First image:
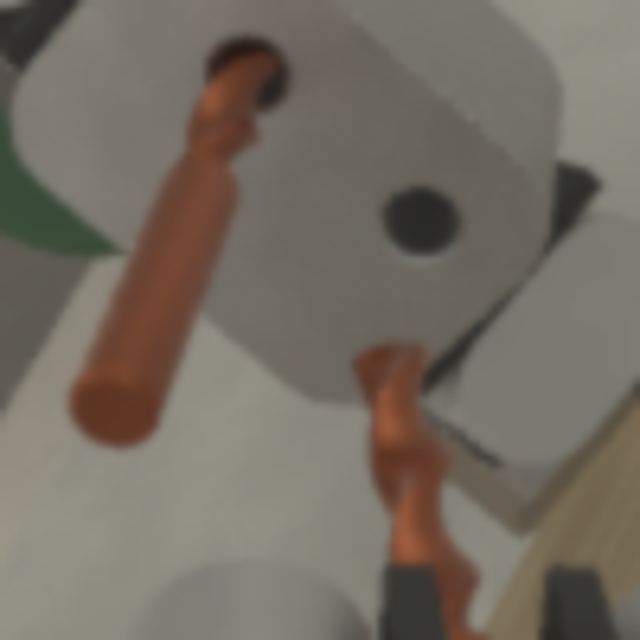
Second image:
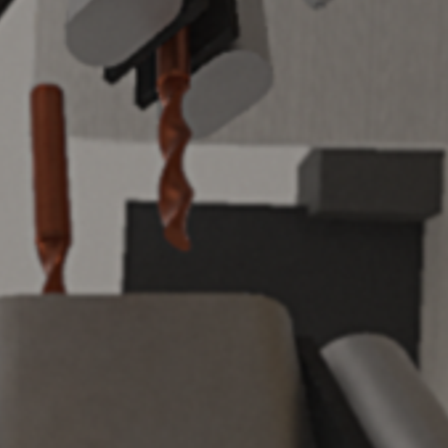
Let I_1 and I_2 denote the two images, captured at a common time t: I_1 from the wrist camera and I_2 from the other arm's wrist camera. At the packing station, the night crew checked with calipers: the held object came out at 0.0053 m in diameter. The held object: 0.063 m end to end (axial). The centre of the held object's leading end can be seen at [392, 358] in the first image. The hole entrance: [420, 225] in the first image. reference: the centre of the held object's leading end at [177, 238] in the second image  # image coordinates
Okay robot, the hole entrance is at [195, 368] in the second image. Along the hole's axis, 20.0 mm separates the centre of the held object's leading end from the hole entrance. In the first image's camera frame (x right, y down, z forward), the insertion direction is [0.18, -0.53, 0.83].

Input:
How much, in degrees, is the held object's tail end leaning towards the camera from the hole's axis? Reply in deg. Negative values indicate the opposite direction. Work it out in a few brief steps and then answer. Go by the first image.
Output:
Leading end at [392, 358]
20 mm back along its center line: [423, 517]
If it were straight, that would be at [356, 525]
The difference has a component of 18.6 px closer to the camera
At about 14.19 px/mm, that's 18.6 / 14.19 = 1.3 mm
Its tail end leans asin(1.3 / 20) = 4° that way, so its leading end points farther from the camera
Answer: 4
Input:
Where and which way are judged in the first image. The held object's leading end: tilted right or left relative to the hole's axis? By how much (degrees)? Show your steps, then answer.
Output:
Leading end at [392, 358]
20 mm back along its center line: [423, 517]
If it were straight, that would be at [356, 525]
The difference has a component of 63.1 px right
At about 17.18 px/mm, that's 63.1 / 17.18 = 3.7 mm
Its tail end leans asin(3.7 / 20) = 11° that way, so its leading end points left
Answer: Left, 11°
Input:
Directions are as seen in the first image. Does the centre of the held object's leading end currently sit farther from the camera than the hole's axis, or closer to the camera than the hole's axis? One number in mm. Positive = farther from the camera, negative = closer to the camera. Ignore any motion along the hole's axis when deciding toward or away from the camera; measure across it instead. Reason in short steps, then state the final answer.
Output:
The first image: leading end at [392, 358], hole at [420, 225]
The second image: leading end at [177, 238], hole at [195, 368]
Let g be the gap along the axis, d the offset away from the first image's camera, and s the offset to the right in the first image
s ≈ 0.0 mm
In the first image it looks 8.9 mm out along the axis: 0.45 g + 0.89 d = 8.9
In the second image it looks 17.7 mm out along the axis: 0.89 g + 0.32 d - 0.33 s = 17.7
Solving: g = 19.9 mm, d = -0.1 mm
Answer: -0.1
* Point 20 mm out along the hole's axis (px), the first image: [392, 359]
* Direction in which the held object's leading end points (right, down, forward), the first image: [-0.02, -0.50, 0.86]
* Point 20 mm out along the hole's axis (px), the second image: [177, 238]
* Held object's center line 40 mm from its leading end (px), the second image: [174, 66]
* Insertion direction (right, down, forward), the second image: [0.00, 0.84, -0.54]
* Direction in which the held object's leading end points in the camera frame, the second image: [-0.12, 0.74, -0.66]
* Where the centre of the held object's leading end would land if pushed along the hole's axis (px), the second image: [194, 368]
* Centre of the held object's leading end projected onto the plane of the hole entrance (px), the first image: [420, 224]
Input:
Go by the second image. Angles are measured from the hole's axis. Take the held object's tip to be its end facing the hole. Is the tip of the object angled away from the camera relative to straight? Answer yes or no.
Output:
no
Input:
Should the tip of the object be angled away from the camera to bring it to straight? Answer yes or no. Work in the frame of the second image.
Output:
yes
